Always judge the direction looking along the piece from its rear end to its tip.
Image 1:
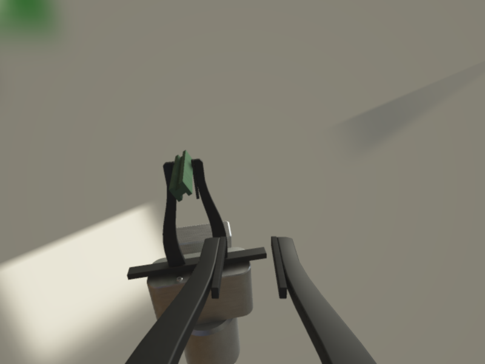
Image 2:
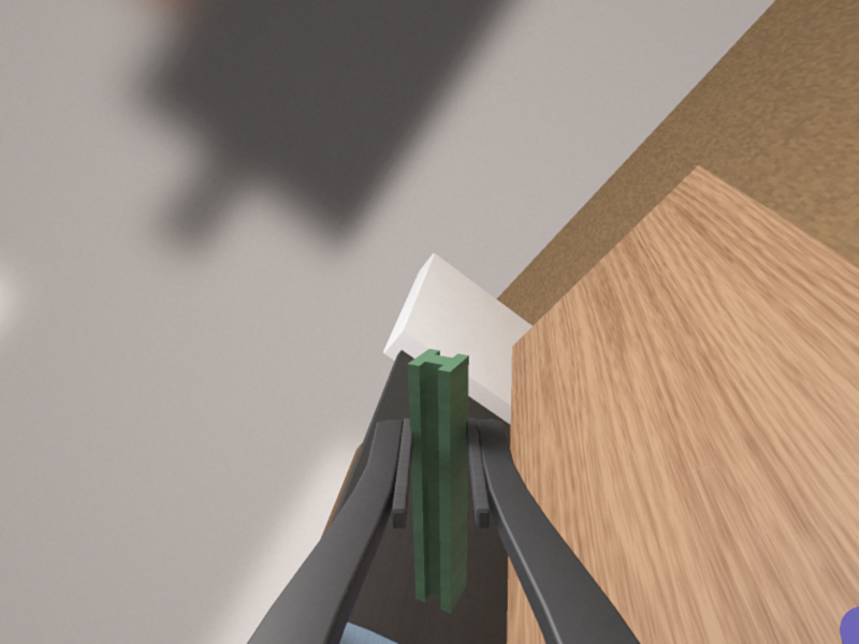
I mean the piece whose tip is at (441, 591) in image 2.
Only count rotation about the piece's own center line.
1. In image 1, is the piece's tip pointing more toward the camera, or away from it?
Toward
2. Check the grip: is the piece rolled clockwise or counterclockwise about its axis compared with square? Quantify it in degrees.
27° clockwise
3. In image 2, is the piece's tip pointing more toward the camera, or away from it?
Away
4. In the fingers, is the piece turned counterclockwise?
No
